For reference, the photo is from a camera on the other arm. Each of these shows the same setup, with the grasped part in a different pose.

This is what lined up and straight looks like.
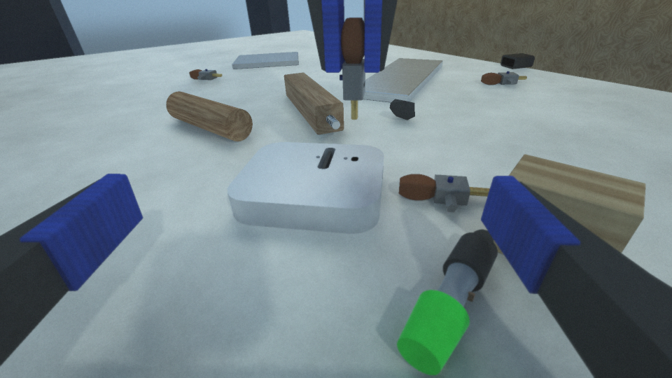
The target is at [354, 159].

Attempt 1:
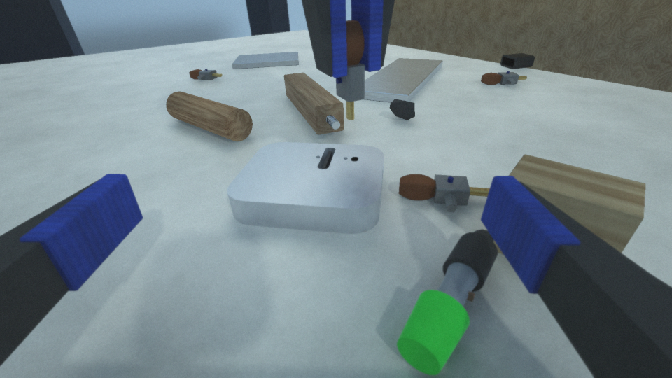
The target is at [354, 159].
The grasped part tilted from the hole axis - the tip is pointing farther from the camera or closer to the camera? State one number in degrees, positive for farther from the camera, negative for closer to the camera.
0
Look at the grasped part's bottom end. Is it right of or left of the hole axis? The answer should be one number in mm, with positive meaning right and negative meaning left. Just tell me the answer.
-1.9
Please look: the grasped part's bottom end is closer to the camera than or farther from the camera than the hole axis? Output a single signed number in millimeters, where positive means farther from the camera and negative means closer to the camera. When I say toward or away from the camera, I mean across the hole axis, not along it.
2.8
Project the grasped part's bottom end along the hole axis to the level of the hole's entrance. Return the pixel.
[350, 156]

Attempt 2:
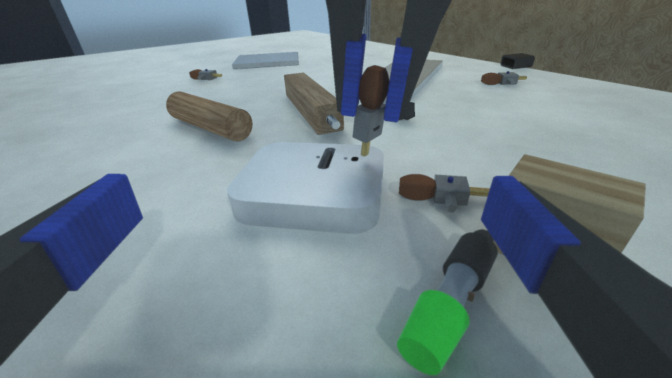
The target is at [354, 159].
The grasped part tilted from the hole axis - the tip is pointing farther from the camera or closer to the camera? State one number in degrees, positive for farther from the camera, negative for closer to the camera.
4
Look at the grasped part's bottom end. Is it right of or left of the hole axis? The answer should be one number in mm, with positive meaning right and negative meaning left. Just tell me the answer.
4.9
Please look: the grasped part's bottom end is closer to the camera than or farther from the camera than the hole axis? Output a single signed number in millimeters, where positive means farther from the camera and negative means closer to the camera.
-2.9
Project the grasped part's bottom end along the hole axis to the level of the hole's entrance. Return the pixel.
[364, 161]
